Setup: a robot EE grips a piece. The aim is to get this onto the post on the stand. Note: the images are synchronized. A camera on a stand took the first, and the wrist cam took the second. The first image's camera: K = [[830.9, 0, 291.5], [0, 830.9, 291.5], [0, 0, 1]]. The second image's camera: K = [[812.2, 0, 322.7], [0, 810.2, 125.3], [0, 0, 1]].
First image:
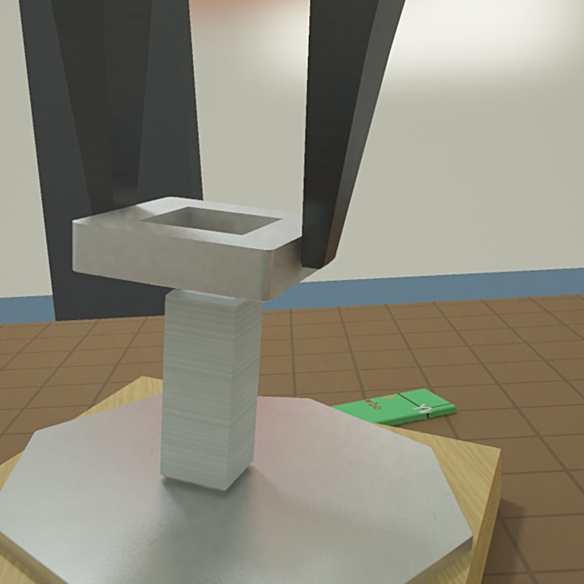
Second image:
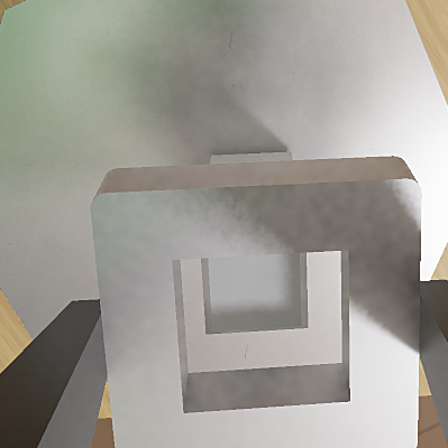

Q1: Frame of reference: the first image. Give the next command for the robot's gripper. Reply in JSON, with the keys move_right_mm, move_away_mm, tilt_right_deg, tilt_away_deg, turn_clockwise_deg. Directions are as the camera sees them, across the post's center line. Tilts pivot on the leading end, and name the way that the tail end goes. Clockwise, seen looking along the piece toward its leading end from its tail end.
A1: {"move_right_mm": 1.9, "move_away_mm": 0.4, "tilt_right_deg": 0, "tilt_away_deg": 0, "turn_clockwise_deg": 0}

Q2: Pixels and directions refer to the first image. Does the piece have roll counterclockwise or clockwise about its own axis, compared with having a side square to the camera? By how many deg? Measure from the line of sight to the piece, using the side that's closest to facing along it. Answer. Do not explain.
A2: clockwise, 24 degrees

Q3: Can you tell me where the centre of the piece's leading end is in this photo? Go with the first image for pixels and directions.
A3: [211, 265]

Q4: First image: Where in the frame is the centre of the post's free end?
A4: [216, 287]

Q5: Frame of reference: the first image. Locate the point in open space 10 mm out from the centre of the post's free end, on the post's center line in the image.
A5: [217, 255]

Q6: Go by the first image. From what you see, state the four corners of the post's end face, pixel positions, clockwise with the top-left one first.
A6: [172, 289], [201, 276], [257, 285], [232, 299]

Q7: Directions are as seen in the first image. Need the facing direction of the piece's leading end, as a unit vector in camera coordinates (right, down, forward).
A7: [-0.07, 0.96, 0.26]

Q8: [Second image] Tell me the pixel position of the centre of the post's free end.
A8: [255, 288]

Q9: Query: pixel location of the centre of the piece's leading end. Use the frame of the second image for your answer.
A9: [262, 298]

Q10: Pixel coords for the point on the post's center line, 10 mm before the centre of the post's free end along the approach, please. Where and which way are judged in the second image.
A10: [255, 311]

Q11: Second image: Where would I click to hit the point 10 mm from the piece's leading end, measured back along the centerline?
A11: [264, 322]

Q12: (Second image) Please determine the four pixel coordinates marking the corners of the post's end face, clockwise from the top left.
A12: [207, 249], [299, 244], [301, 325], [212, 331]

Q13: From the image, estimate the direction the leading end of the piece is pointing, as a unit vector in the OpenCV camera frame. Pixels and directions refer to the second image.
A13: [-0.09, -0.27, 0.96]

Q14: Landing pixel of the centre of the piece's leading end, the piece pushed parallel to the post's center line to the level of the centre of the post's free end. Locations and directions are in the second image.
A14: [262, 283]

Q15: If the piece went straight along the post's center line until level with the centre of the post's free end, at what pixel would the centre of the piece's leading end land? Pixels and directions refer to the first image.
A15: [210, 287]
